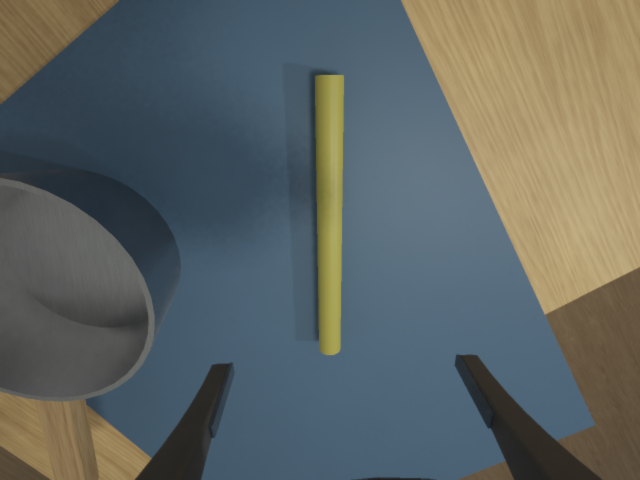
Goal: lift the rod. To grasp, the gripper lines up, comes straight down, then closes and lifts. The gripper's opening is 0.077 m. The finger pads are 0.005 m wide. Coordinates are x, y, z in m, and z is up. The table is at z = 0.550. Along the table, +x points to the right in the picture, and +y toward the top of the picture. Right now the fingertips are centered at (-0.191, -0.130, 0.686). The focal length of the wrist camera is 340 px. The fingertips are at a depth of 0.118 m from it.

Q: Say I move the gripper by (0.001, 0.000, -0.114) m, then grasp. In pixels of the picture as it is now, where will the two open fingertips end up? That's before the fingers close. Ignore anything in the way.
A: (274, 242) and (391, 237)

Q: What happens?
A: The fingers miss it, and close on air.

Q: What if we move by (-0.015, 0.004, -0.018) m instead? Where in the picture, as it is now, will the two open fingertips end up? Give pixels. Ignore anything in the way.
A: (203, 326) and (399, 319)

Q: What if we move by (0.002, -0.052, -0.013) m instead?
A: (256, 437) and (430, 431)

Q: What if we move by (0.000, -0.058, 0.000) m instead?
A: (247, 478) and (433, 472)

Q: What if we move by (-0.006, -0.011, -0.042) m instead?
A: (243, 321) and (406, 315)
